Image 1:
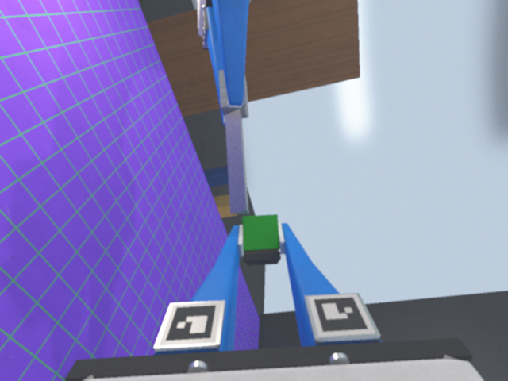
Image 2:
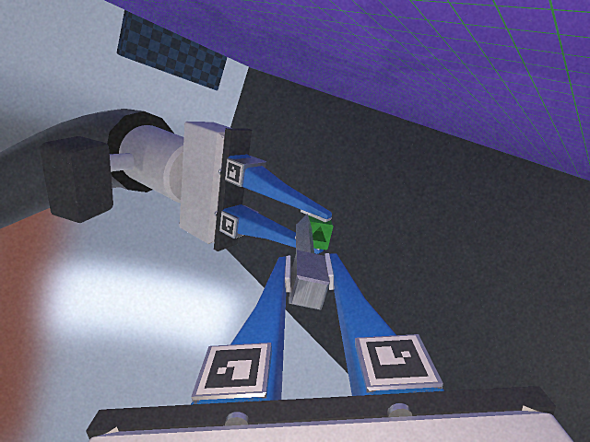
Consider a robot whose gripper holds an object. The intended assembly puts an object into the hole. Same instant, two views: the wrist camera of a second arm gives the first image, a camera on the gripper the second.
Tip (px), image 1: [241, 212]
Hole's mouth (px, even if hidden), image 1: [260, 218]
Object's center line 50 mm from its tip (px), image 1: [236, 122]
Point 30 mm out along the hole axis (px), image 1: [257, 166]
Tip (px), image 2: [305, 222]
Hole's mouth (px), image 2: [318, 236]
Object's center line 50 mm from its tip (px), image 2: [307, 259]
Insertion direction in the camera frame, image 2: [-0.04, -0.39, 0.92]
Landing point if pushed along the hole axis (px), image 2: [304, 221]
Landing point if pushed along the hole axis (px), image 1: [242, 215]
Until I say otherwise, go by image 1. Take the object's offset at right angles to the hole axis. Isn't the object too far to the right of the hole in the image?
No
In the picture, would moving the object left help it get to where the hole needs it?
No
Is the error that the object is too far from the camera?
No
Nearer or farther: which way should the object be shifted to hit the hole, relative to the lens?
Farther
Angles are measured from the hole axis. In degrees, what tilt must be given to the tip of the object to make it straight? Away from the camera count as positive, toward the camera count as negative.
-2°
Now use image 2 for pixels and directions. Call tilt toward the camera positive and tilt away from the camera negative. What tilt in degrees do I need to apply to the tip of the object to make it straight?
+2°
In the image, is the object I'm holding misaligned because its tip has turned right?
Yes
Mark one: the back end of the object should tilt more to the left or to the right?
right
